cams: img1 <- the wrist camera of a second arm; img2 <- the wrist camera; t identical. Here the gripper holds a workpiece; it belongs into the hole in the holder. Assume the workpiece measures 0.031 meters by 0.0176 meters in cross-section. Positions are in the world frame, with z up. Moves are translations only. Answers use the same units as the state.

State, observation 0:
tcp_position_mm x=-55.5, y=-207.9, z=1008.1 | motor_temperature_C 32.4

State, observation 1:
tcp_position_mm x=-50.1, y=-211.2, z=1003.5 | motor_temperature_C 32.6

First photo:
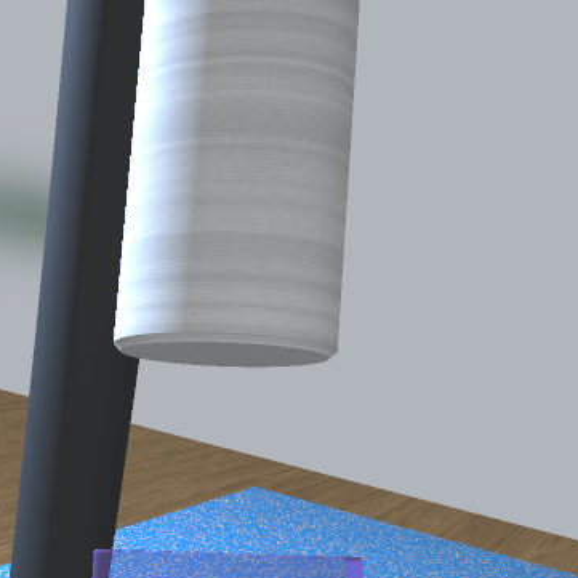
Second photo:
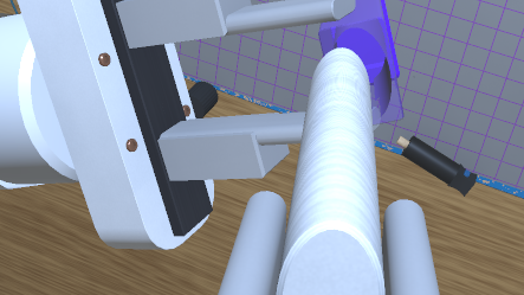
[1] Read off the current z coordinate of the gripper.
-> 1003.5 mm
